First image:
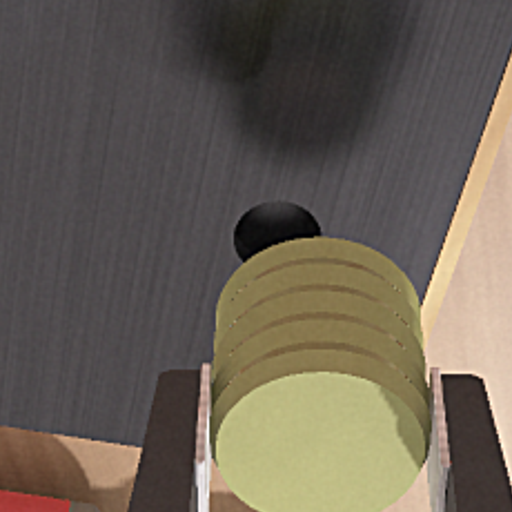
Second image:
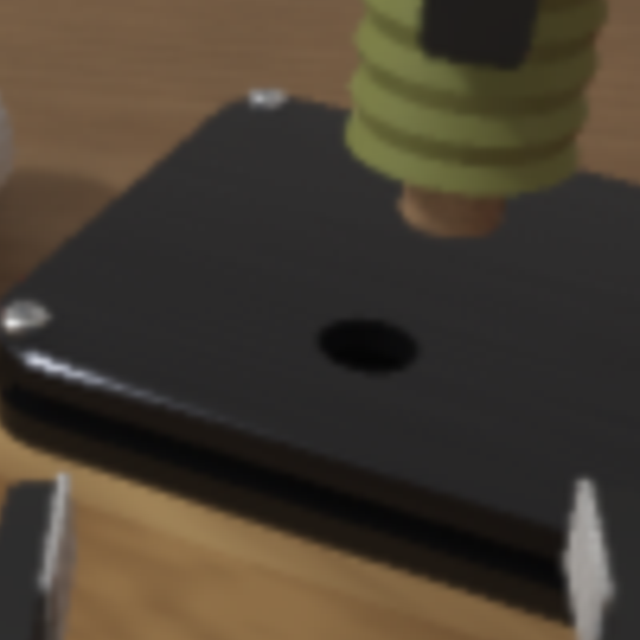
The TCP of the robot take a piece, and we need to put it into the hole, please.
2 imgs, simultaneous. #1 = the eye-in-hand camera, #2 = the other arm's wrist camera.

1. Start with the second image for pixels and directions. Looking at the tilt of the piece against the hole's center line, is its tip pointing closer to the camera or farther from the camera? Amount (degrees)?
1.4 deg closer

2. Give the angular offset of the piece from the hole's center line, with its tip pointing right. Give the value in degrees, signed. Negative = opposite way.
+1.1

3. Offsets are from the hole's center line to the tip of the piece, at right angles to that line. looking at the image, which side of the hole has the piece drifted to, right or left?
right

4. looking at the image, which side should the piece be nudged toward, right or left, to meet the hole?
left

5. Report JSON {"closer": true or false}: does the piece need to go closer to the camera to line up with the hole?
{"closer": false}

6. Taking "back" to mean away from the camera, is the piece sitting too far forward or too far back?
too far forward
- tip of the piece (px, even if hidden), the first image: x=317, y=282
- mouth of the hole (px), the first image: x=277, y=239
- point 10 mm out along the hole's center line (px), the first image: x=278, y=284
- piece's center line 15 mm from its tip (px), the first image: x=318, y=365
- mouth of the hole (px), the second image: x=368, y=345
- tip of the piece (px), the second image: x=451, y=215
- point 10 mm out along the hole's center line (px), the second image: x=380, y=263
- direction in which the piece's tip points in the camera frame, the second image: [-0.07, 0.79, 0.61]
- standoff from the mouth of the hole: 19 mm
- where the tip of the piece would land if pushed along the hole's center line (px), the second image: x=423, y=376
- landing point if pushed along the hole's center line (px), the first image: x=312, y=194
